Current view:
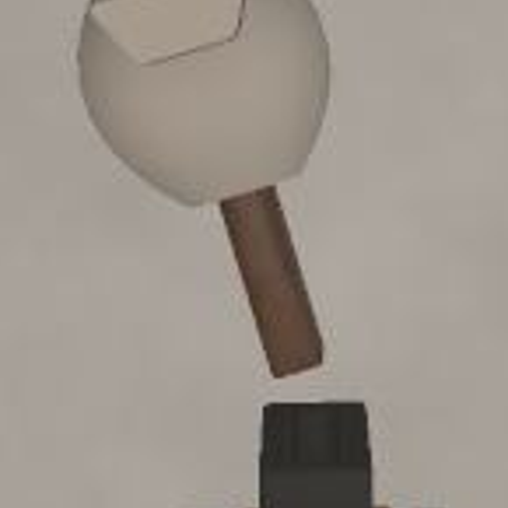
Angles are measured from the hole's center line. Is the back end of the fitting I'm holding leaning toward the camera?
No.
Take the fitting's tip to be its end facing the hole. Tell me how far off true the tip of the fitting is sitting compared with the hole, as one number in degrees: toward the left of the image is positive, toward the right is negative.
-16°
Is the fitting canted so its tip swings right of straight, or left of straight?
Right
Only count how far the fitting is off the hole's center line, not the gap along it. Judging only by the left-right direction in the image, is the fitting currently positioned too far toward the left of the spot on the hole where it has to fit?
Yes
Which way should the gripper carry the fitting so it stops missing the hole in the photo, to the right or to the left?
It should carry it to the right.
